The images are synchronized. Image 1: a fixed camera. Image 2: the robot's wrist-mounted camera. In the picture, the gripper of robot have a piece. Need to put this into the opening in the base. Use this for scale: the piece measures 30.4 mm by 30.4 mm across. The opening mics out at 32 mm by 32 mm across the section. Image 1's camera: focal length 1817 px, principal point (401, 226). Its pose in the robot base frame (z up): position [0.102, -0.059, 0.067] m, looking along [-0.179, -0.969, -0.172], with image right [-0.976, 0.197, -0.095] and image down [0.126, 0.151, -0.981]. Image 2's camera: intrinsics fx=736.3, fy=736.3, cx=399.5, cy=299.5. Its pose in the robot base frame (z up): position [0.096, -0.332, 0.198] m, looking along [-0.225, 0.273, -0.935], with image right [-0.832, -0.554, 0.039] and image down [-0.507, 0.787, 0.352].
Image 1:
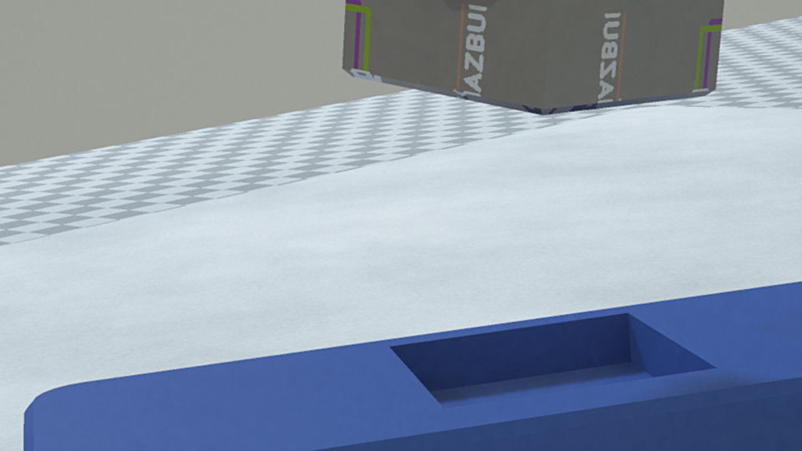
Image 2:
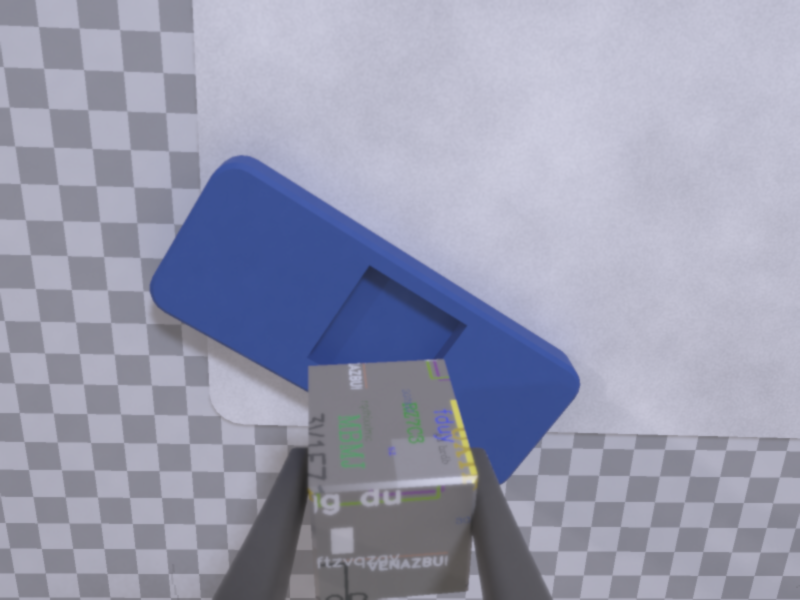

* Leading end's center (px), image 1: (528, 86)
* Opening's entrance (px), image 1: (543, 356)
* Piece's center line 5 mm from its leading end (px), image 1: (531, 43)
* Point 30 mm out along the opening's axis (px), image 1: (522, 110)
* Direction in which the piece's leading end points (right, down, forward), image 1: [-0.06, 0.97, 0.22]
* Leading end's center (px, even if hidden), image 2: (376, 414)
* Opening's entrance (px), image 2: (386, 341)
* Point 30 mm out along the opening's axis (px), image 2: (389, 392)
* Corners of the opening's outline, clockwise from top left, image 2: (369, 265), (467, 325), (402, 412), (306, 357)
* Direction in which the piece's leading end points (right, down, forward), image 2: [-0.11, -0.48, 0.87]
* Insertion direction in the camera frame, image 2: [-0.04, -0.35, 0.94]
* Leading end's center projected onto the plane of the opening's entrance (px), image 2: (375, 355)
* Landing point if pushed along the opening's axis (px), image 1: (552, 366)
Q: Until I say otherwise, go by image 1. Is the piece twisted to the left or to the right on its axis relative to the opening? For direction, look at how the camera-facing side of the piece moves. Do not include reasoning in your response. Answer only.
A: Right
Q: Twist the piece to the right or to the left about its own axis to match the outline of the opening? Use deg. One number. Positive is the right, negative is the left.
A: -34
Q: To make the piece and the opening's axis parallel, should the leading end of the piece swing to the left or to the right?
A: Right
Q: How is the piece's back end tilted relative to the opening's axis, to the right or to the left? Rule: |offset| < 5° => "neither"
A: Right
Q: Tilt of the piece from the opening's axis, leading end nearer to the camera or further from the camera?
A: Further
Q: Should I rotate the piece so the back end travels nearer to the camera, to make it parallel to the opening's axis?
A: No
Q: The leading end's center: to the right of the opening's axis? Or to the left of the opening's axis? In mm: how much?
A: Right, 0.9 mm
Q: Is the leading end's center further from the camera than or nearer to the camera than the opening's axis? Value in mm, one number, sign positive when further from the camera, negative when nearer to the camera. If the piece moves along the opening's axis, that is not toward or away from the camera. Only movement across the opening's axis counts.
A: -5.0
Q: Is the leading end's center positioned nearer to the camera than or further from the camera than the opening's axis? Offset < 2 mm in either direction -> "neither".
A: Nearer
